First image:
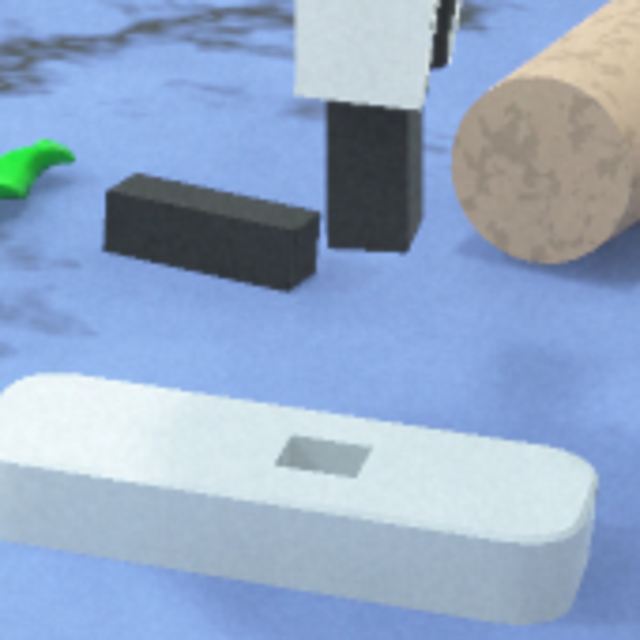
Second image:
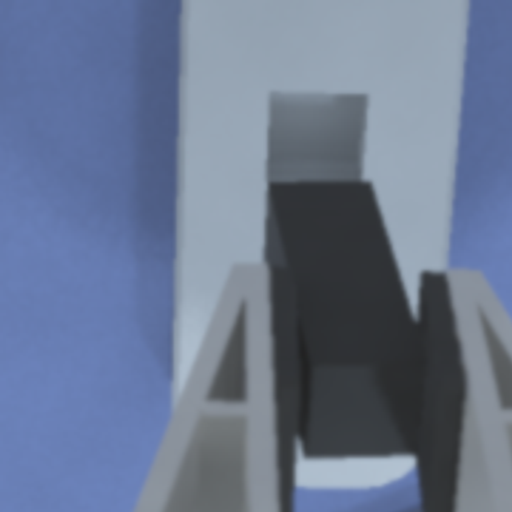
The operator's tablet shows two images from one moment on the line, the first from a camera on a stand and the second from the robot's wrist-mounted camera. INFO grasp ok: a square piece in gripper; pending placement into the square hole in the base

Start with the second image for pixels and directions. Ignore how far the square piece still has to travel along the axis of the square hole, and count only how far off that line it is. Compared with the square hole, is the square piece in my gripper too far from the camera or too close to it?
It's too close to the camera.

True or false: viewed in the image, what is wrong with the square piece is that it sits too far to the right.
False

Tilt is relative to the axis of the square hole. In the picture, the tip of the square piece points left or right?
left

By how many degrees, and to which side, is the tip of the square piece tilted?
5.1° to the left

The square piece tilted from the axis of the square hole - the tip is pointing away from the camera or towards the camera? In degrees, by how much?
Towards, 5.6 degrees

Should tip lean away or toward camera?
away
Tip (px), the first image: (375, 235)
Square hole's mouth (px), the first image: (323, 456)
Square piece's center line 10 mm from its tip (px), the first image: (374, 143)
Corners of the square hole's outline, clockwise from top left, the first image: (291, 434), (373, 447), (356, 478), (273, 465)
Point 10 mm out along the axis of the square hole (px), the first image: (332, 367)
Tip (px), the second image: (316, 225)
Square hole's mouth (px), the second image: (316, 138)
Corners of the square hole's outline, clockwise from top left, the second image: (269, 91), (368, 94), (362, 185), (265, 182)
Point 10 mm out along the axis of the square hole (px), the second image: (320, 184)
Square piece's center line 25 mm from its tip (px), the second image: (362, 402)
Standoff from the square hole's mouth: 24.5 mm
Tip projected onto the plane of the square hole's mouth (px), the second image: (306, 109)
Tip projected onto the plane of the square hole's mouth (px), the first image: (351, 456)

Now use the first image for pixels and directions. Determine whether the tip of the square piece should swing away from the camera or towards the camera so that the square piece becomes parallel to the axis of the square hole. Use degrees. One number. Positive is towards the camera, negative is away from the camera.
+4.9

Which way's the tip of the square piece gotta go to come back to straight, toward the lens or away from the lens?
Toward
